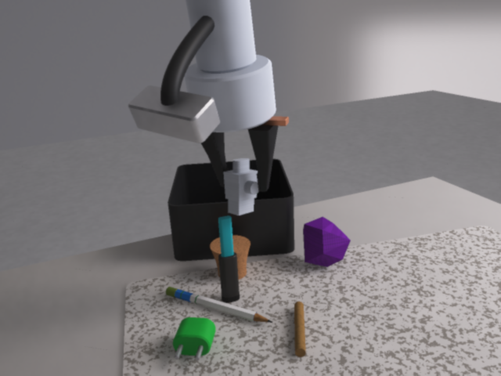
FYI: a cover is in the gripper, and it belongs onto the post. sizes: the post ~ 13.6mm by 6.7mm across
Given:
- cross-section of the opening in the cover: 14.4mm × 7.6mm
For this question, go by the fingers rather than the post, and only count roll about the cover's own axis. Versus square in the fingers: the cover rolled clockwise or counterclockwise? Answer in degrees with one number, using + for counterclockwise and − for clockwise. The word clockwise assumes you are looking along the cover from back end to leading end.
-20
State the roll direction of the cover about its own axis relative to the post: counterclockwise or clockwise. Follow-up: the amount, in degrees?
counterclockwise, 28°
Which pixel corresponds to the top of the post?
x=224, y=217
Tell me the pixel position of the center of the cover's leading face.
x=241, y=211
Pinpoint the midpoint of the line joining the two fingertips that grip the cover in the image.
x=244, y=187
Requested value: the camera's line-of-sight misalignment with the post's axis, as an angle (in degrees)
65°
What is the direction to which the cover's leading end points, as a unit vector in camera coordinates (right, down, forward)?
[-0.01, 0.98, 0.22]
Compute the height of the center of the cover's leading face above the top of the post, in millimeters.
3.5 mm
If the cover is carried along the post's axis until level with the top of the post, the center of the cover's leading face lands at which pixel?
x=241, y=214
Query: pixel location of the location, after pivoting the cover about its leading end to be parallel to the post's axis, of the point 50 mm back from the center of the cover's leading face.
x=238, y=166
